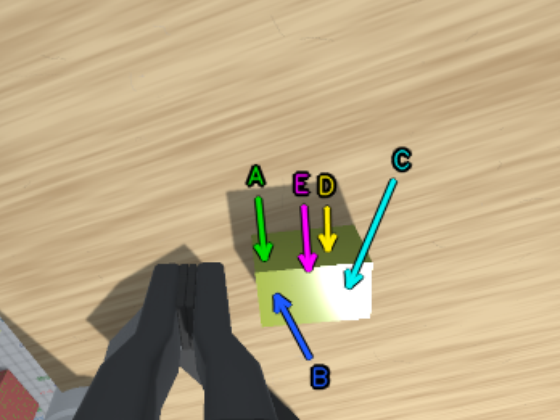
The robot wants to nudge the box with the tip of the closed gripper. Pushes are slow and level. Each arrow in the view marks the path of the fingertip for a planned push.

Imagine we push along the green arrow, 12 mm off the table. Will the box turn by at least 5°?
Yes
